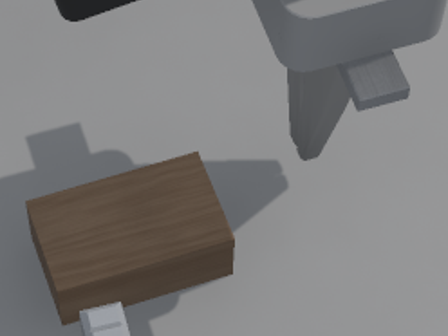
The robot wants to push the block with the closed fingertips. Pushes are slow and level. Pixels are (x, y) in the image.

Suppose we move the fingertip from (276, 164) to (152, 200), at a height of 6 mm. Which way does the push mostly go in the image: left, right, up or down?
left

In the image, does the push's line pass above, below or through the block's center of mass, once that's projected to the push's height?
Above it

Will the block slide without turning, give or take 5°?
No.
